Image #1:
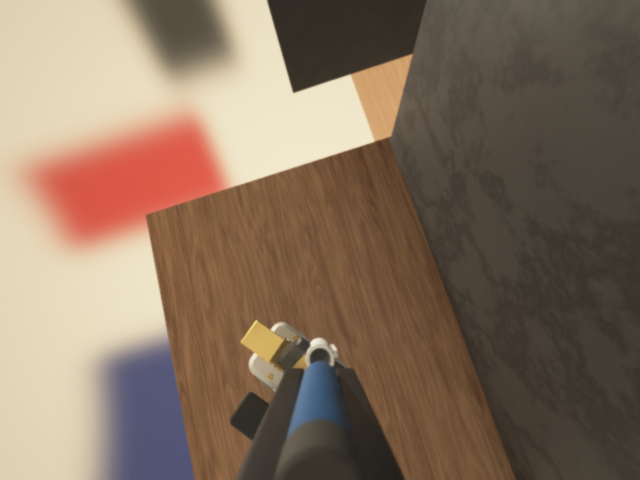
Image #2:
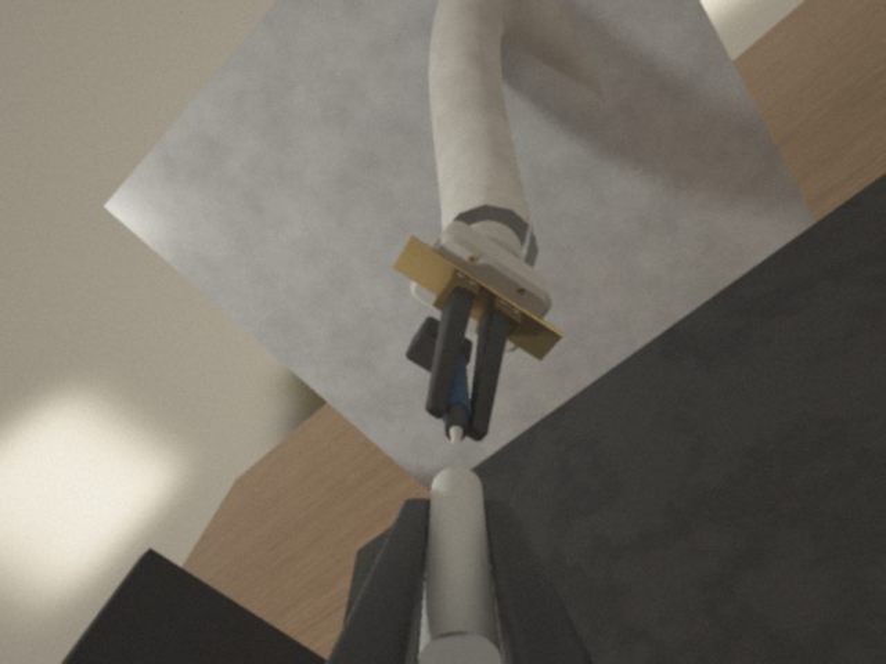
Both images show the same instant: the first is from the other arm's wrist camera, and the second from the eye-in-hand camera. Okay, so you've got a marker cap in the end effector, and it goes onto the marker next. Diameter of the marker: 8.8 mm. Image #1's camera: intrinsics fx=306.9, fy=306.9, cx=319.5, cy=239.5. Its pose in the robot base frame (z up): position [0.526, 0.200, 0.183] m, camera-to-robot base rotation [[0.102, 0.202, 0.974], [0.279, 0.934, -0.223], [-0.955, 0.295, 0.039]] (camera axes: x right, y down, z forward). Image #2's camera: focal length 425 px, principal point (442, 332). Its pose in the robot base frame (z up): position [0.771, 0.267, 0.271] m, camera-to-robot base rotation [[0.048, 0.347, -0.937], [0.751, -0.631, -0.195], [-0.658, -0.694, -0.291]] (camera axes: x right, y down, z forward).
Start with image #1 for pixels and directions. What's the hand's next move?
It's lined up and straight, so push it straight on.
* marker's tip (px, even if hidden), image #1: (320, 368)
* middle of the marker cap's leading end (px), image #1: (320, 359)
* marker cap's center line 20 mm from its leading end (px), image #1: (319, 354)
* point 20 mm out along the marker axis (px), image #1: (320, 360)
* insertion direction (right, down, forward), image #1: [0.00, -0.23, -0.97]
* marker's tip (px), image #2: (456, 443)
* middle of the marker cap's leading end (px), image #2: (456, 488)
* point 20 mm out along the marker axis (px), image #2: (456, 481)
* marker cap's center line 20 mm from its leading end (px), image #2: (457, 541)
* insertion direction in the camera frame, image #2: [0.02, -0.27, 0.96]
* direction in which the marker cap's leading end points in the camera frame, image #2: [0.02, -0.25, 0.97]
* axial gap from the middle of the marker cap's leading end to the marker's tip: 22.8 mm
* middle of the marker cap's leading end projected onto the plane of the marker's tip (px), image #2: (456, 444)
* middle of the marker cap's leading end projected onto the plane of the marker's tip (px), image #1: (320, 367)
